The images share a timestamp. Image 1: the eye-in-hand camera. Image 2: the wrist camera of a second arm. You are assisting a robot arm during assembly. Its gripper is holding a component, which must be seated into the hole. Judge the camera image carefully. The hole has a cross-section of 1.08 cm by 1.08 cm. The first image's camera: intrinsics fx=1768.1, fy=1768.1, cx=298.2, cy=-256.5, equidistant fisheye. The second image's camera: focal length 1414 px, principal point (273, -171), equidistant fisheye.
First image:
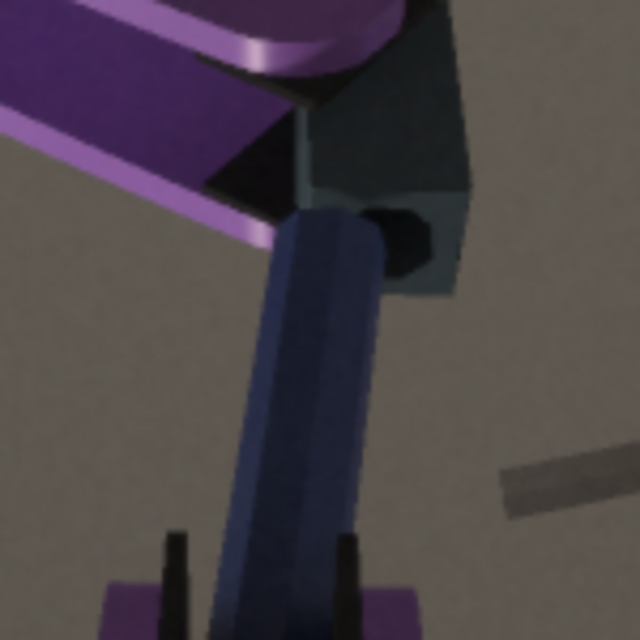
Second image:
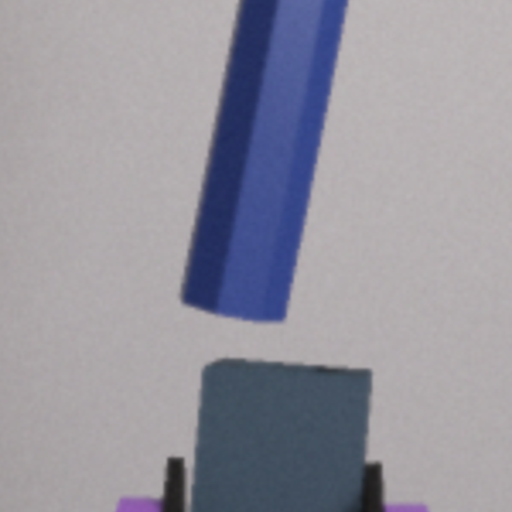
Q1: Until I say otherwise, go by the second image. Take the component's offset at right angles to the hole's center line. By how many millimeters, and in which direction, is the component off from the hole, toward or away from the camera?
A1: 5.5 mm toward the camera
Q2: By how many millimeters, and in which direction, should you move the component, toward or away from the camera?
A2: 5.5 mm away from the camera
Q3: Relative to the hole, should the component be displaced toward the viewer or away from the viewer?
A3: Away from the viewer
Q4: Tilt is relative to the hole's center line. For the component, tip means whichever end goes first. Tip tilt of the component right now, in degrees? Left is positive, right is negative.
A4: +6°
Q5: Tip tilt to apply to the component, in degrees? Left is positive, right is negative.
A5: -6°
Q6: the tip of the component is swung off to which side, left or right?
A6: left
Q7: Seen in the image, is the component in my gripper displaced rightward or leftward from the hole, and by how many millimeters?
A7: Leftward, 6.7 mm
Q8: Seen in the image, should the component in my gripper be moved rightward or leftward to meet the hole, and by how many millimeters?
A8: Rightward, 6.7 mm
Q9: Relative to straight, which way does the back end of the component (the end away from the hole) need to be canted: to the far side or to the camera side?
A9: Far side
